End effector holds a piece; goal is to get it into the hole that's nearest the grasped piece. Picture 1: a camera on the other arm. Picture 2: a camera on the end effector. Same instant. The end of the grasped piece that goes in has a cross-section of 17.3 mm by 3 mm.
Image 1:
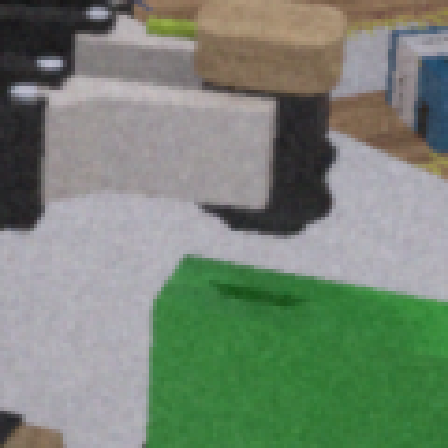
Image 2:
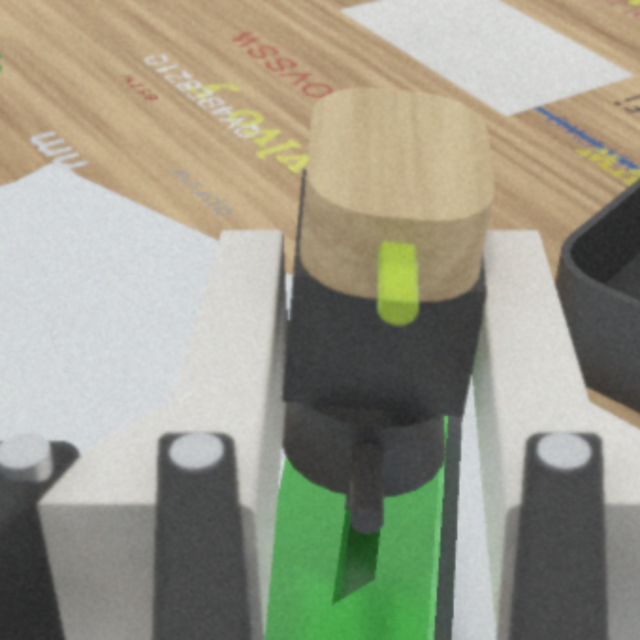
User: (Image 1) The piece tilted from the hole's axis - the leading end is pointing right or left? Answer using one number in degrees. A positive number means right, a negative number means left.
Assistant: +1
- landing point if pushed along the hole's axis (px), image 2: [358, 544]
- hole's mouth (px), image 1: [257, 295]
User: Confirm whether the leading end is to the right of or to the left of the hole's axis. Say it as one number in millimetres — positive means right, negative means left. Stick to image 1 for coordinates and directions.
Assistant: 0
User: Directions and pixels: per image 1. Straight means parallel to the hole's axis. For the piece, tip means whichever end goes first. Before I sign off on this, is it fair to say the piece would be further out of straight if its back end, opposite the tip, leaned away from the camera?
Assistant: No
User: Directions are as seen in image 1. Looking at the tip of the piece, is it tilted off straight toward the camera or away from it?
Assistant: Away
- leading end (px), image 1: [260, 230]
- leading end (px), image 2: [357, 464]
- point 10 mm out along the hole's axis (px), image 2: [359, 487]
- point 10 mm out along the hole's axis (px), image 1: [260, 250]
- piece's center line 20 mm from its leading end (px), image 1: [265, 140]
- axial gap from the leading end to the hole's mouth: 14 mm
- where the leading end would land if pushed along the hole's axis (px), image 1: [256, 295]
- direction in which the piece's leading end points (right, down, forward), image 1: [-0.03, 0.92, 0.38]
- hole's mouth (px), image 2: [359, 543]
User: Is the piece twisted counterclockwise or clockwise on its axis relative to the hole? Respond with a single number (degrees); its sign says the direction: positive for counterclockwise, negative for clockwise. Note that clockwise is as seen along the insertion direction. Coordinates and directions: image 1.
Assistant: +5
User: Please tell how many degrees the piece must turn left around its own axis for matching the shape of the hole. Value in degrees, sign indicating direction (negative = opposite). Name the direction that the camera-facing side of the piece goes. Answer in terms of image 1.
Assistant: +5
